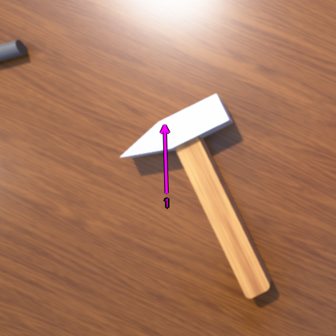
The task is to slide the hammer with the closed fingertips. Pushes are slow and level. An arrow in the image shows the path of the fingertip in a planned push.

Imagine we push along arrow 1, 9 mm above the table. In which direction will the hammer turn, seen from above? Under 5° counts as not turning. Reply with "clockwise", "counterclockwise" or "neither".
clockwise
